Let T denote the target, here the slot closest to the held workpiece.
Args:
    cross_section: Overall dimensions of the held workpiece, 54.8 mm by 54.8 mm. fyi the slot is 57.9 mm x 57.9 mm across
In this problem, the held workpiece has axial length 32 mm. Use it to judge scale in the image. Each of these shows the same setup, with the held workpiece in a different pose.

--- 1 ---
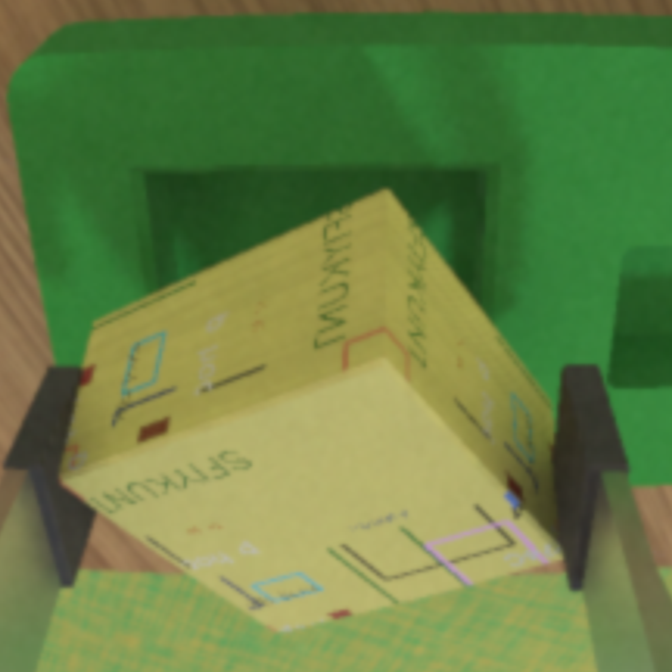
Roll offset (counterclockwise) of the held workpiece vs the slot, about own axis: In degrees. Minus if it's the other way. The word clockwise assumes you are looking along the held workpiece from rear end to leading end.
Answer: 30
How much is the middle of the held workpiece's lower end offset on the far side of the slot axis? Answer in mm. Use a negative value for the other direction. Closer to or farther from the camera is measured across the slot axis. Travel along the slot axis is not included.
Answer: -3
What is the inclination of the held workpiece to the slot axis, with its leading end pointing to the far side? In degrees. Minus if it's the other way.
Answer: -15
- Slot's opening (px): (319, 323)
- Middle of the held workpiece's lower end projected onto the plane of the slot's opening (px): (333, 311)
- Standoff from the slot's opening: 16 mm

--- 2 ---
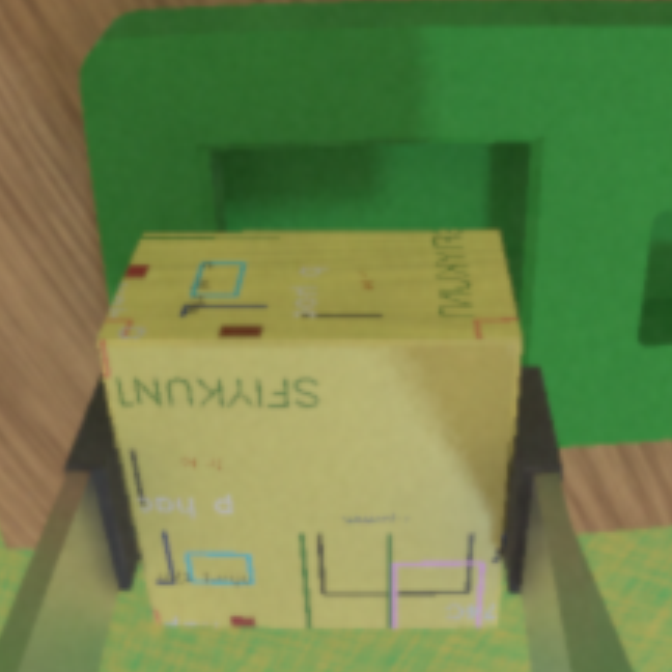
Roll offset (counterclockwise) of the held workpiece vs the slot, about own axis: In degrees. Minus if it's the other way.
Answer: 0
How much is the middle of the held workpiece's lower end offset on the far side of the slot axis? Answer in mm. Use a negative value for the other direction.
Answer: 0
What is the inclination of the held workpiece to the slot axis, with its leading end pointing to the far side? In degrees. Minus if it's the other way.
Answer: 0
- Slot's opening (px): (373, 291)
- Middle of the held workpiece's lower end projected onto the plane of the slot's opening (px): (325, 293)
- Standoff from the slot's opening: 28 mm
